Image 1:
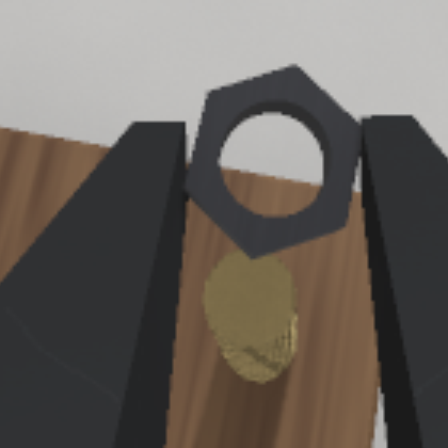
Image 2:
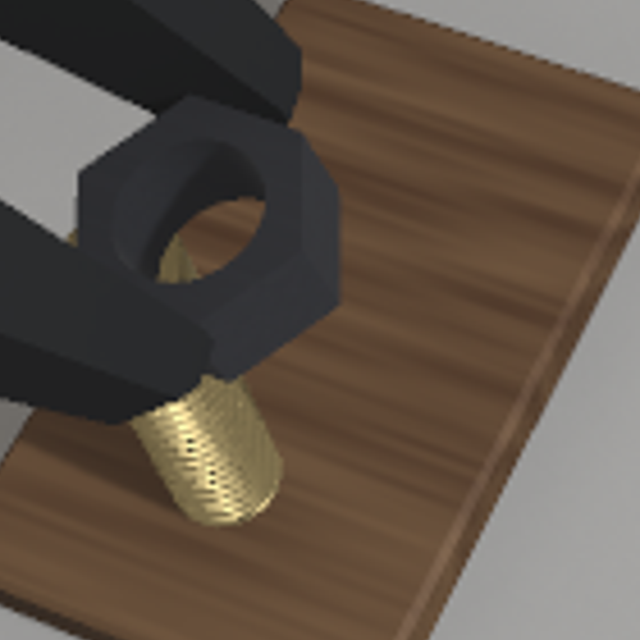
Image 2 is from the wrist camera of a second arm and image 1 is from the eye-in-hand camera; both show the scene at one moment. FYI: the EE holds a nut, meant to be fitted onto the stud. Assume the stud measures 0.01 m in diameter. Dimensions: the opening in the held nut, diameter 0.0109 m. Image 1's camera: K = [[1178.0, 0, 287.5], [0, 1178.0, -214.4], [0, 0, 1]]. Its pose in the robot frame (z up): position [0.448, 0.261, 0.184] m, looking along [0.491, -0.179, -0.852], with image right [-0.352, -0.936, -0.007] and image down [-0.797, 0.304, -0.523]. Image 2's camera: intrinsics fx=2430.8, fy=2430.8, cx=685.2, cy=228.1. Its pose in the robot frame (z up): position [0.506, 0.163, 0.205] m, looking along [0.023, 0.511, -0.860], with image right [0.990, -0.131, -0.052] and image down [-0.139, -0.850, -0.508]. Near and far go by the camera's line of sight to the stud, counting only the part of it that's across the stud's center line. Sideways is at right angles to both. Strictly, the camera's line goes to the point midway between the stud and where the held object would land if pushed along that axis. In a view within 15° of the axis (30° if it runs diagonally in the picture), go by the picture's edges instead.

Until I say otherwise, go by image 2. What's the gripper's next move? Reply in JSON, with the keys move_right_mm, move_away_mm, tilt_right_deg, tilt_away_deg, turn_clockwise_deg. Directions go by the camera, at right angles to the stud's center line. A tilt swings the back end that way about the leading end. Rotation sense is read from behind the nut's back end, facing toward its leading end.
{"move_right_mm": -7.2, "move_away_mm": 9.2, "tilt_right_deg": 8, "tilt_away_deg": -2, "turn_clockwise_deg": 0}

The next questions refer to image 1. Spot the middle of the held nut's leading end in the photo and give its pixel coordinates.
[271, 167]

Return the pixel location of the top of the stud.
[249, 295]

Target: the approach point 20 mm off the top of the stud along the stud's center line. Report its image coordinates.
[241, 261]

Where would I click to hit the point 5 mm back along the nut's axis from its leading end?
[273, 161]

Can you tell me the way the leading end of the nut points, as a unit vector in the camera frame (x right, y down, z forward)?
[-0.06, 0.41, 0.91]

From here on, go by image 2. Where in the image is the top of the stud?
[117, 261]

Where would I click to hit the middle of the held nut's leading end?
[232, 267]

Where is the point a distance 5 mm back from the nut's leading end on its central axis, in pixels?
[206, 234]

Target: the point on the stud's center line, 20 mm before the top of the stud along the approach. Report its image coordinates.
[41, 112]

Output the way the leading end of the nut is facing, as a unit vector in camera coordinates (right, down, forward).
[0.19, 0.47, 0.86]

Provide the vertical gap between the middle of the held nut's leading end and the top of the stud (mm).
7 mm

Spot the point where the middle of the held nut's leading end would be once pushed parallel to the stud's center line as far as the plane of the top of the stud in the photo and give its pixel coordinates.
[252, 315]

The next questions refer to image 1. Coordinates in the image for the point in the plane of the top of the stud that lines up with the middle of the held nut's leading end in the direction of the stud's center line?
[272, 183]

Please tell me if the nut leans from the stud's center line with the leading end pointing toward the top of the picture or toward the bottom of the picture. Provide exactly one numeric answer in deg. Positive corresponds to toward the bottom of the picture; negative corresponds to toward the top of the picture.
-7

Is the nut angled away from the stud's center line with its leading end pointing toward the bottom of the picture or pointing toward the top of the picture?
up

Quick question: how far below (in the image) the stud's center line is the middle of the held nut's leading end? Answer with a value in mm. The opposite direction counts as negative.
-11

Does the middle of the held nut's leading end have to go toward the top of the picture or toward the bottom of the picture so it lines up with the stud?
down
